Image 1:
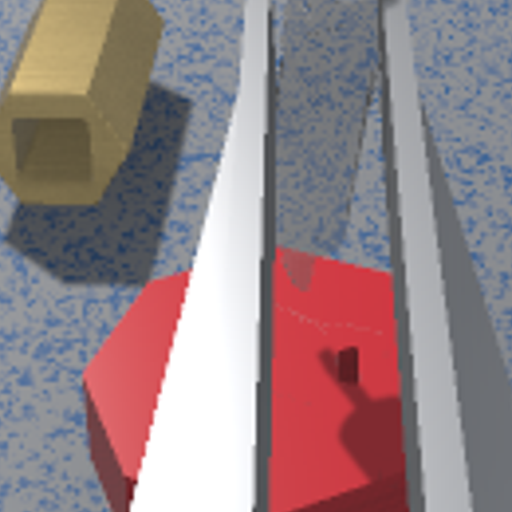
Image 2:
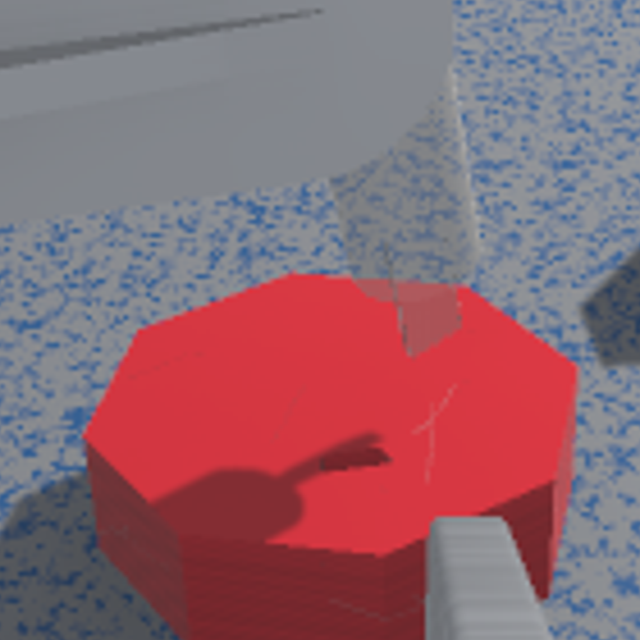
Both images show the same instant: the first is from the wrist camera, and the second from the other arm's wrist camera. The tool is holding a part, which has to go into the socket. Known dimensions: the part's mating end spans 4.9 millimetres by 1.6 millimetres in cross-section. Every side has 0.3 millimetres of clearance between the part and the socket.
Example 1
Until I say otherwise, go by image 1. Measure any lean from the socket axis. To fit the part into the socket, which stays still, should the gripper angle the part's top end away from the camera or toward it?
Angle the top end 10 degrees away from the camera.
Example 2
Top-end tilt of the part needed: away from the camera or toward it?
The top end needs tilting 10° away from the camera.
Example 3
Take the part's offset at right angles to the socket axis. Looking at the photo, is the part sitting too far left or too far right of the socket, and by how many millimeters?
Too far left, 5.3 mm
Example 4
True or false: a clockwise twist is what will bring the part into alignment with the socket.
True
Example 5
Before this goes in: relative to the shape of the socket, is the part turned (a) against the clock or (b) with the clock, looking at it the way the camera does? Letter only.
a
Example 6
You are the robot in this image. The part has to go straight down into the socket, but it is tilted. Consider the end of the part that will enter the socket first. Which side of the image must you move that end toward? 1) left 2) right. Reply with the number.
2
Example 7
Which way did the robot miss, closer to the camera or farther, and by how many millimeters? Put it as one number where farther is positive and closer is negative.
+7.2 mm
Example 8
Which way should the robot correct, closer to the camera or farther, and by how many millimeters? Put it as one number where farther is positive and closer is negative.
-7.2 mm
